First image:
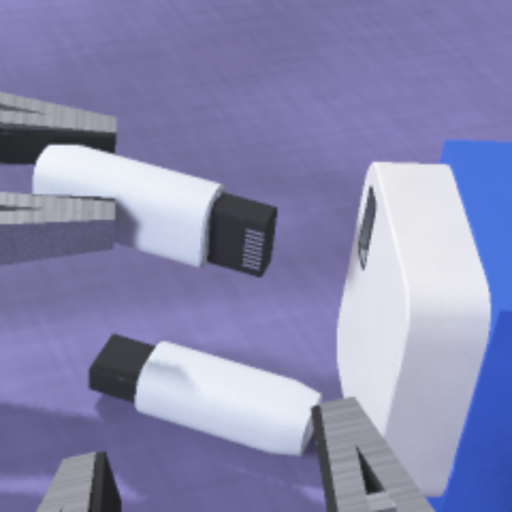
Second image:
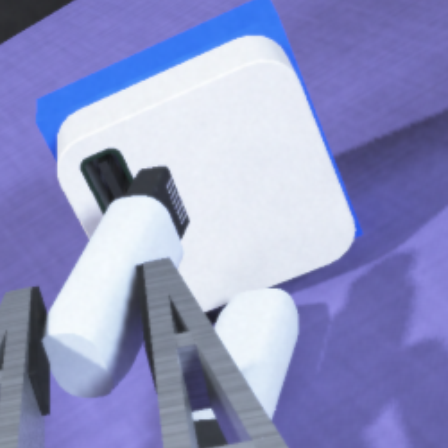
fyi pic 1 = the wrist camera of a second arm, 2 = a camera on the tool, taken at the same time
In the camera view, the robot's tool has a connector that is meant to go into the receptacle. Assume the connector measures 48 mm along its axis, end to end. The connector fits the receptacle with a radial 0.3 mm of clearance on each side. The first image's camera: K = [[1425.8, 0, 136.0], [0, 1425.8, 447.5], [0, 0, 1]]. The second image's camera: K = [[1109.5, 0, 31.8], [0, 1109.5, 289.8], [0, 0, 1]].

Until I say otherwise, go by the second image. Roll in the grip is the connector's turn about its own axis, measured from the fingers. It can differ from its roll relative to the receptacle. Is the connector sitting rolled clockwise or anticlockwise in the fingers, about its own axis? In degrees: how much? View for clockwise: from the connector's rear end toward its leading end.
Anticlockwise, 9°

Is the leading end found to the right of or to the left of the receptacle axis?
Right

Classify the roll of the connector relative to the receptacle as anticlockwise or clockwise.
Clockwise

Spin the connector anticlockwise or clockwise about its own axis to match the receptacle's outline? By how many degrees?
Anticlockwise, 3°

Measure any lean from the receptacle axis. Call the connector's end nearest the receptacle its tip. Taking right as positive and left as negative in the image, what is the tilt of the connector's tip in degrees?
22°

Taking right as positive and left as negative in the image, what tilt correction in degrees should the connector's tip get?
-22°

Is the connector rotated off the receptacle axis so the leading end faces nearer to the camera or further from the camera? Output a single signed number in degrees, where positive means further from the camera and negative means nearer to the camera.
-7

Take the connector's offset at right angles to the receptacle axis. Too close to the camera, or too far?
Too close.

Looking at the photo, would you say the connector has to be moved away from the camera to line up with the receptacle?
Yes
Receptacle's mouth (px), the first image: (367,228)
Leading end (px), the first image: (269,243)
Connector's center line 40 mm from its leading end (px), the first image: (81,190)
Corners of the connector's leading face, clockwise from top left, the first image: (278,205), (271,261), (260,280), (267,224)
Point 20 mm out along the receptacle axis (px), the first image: (269,224)
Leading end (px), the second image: (164,196)
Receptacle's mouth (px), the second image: (112,185)
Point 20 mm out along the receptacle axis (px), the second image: (116,230)
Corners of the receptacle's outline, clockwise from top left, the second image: (83,164), (114,150), (141,206), (111,219)
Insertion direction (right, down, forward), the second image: [0.02, -0.52, 0.85]
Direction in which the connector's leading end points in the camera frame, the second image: [0.38, -0.63, 0.68]
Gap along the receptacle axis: 0.021 m
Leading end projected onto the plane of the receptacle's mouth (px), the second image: (156,150)
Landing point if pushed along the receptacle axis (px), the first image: (377,247)
